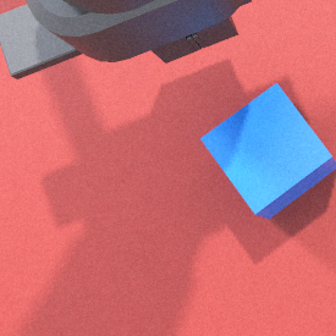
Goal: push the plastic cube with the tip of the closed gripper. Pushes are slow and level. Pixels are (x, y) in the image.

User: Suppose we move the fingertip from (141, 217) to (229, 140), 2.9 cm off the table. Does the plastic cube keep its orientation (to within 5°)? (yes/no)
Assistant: no
